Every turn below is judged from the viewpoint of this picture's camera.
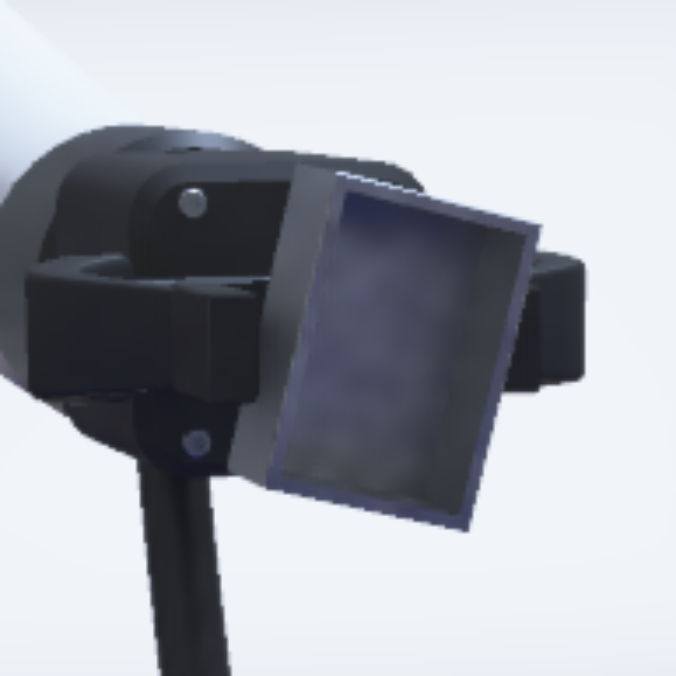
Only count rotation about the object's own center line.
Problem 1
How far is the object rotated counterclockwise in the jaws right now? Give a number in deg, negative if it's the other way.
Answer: -14.0
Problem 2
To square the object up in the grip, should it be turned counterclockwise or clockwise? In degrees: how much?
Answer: Counterclockwise, 14.0 degrees
